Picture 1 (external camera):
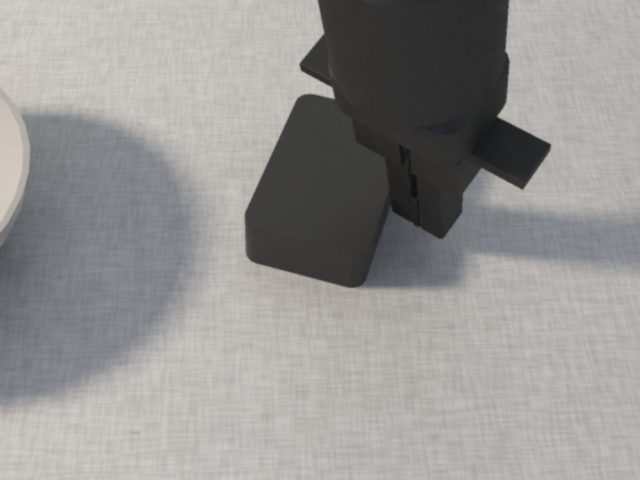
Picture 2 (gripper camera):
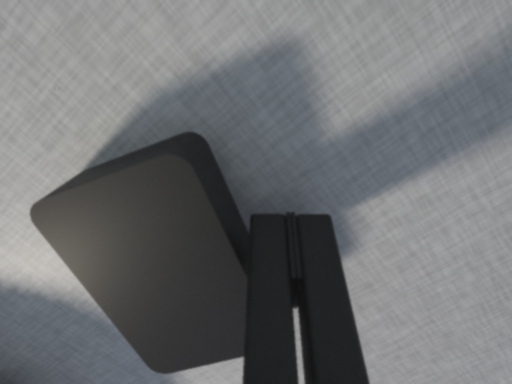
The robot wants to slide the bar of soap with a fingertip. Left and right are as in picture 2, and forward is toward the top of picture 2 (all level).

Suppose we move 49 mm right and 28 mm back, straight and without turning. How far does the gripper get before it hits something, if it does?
All the way
